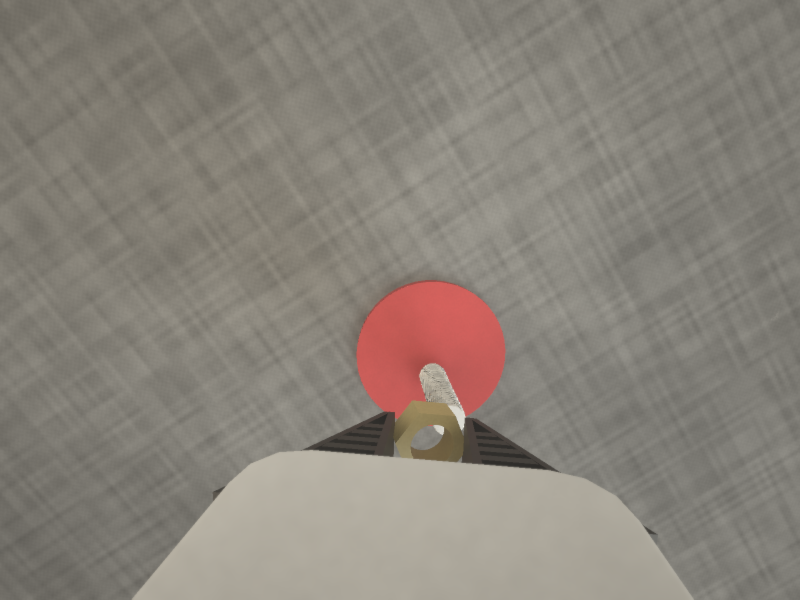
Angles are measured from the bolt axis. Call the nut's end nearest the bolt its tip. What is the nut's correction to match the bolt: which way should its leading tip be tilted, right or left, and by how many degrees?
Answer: Right, 7 degrees
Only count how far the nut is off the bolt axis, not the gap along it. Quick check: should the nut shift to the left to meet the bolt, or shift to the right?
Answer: It should shift to the right.
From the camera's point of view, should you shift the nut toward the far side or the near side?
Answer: The far side
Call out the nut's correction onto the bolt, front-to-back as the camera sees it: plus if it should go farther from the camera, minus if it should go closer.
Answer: +4.9 mm
